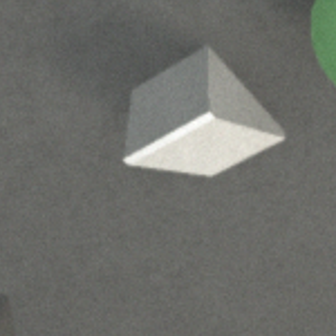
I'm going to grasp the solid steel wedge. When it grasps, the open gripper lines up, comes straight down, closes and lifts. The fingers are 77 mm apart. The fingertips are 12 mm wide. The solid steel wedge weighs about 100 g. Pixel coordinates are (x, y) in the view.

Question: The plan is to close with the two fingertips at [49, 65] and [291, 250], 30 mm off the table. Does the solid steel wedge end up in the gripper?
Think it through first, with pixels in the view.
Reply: Way in: clear.
Between the pads: nothing. They close 5 mm short of it.
Answer: No.
